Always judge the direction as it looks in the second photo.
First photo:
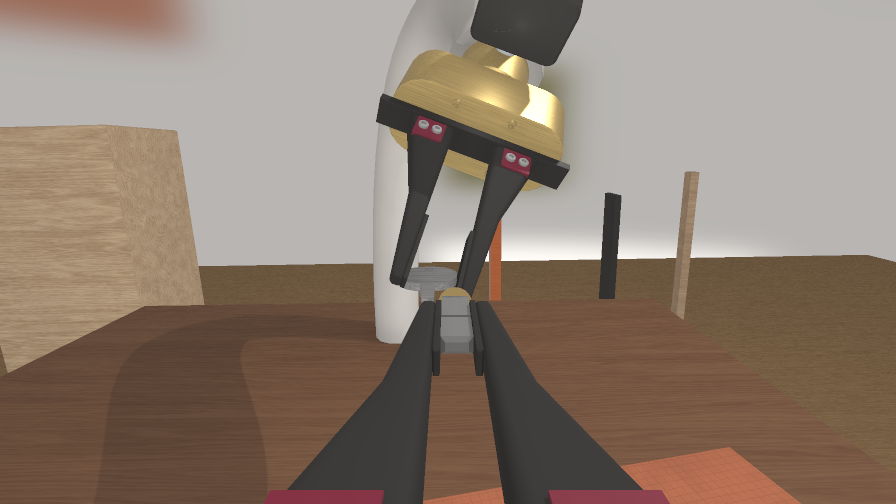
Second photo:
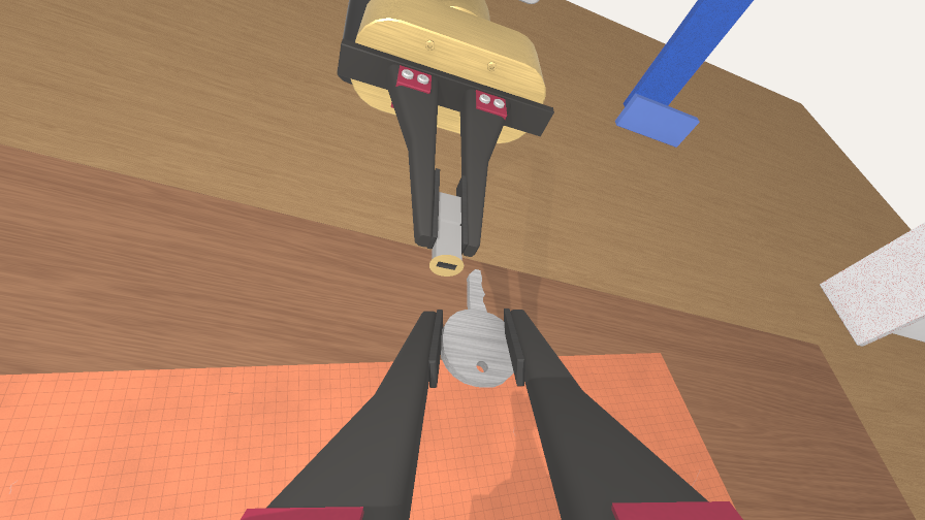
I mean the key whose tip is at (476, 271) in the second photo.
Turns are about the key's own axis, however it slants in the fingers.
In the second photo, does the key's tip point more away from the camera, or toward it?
away
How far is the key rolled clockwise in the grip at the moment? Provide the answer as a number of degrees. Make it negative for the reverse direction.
20
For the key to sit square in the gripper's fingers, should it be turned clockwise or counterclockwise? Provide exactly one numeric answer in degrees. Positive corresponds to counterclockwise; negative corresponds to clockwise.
20
